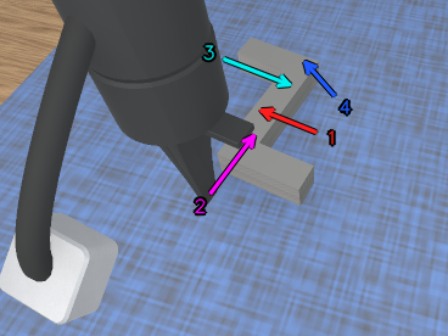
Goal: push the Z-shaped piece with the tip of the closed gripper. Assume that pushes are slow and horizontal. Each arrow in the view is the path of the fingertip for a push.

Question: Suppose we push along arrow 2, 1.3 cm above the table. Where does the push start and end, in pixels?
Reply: From (211, 192) to (253, 136)

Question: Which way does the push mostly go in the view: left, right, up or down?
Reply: up

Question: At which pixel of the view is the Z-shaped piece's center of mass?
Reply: (273, 113)

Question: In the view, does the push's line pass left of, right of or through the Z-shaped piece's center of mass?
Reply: Through it

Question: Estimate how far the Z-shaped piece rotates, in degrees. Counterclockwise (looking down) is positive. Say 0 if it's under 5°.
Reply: 0
